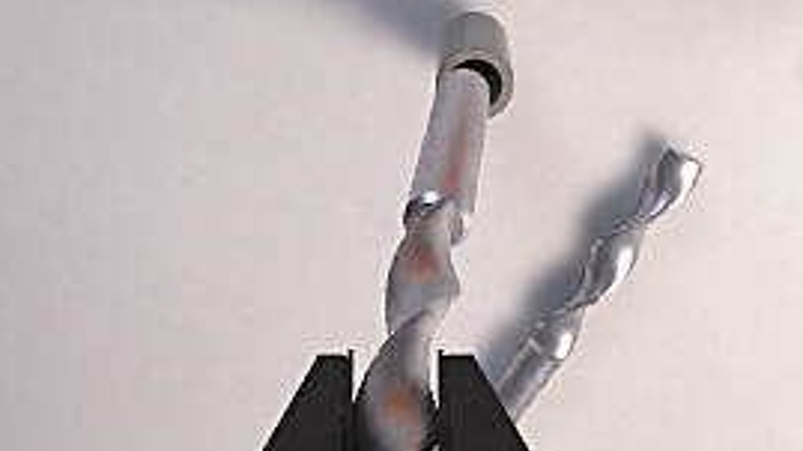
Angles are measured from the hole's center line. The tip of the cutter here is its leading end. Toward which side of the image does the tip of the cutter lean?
Right
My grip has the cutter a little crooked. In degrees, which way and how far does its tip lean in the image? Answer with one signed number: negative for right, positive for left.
-4.7°
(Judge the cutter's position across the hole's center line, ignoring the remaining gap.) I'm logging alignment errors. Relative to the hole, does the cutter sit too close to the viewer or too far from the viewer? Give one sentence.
It sits too close to the viewer.
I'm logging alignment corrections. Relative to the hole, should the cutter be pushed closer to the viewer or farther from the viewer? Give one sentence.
It should be pushed farther from the viewer.
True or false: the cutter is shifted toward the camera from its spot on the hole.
True
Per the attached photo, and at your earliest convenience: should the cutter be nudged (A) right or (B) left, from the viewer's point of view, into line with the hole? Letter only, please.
A
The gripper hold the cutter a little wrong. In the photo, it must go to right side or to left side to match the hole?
Right side
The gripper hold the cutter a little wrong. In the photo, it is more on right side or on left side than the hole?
Left side
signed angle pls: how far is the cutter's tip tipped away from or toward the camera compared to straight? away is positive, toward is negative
-6.0°
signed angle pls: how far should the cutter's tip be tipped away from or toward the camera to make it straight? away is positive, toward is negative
+6.0°
